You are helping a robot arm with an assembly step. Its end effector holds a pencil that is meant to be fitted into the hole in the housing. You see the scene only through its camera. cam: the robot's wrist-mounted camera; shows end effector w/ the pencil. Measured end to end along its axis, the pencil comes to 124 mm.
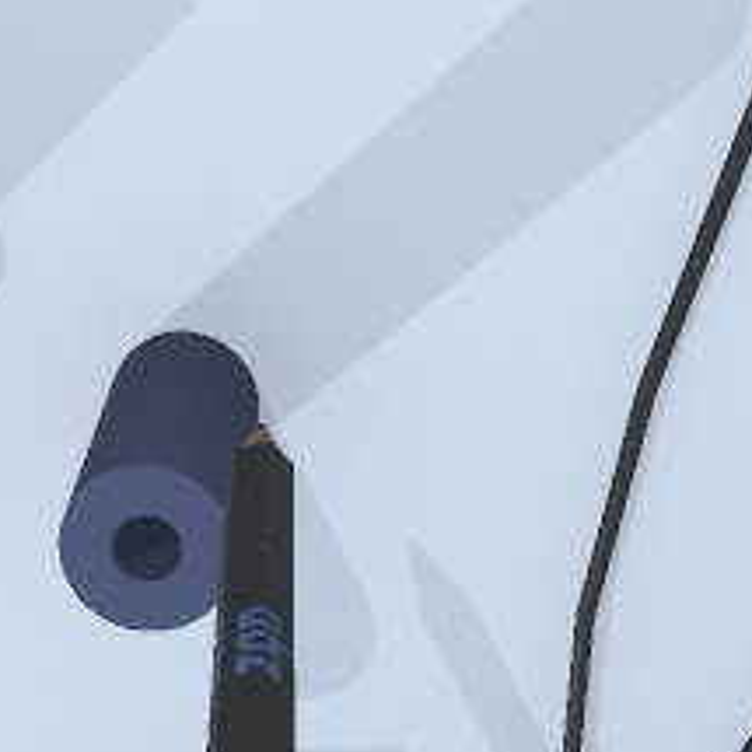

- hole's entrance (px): (147, 550)
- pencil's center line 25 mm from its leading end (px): (258, 519)
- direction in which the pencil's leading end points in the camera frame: [-0.02, -0.55, 0.84]
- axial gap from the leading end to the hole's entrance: 3 mm
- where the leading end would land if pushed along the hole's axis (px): (262, 417)

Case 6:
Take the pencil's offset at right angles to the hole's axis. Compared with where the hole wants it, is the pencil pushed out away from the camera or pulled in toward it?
Pulled in

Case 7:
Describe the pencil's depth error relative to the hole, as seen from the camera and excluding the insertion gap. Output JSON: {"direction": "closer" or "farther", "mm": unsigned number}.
{"direction": "closer", "mm": 18}

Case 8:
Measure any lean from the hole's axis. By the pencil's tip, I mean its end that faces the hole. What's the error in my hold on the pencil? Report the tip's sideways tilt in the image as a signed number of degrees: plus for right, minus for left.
-3°

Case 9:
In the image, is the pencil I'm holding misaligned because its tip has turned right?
No

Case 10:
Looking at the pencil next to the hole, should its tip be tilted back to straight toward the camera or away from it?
Its tip should be tilted back away from the camera.
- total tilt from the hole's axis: 3 degrees
